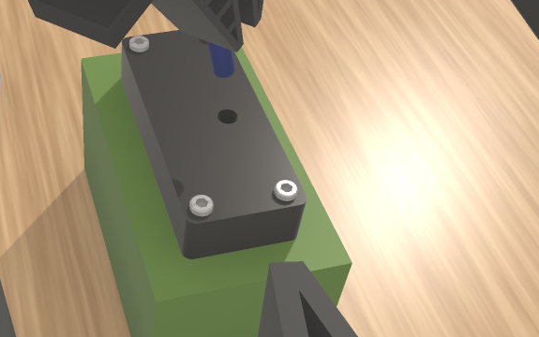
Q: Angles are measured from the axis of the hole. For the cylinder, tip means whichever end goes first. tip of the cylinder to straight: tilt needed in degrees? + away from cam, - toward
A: -12°
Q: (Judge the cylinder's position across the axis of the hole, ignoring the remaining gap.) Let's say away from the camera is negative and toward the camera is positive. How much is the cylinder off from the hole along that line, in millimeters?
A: +6 mm
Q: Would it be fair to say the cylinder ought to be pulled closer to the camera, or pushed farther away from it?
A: pushed
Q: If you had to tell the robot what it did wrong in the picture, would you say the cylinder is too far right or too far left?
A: I'd say it's too far left.
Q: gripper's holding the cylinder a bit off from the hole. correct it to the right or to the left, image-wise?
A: to the right
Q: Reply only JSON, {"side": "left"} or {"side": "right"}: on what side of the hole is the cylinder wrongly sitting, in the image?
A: {"side": "left"}
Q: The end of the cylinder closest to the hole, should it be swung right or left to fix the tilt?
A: It should be swung left.
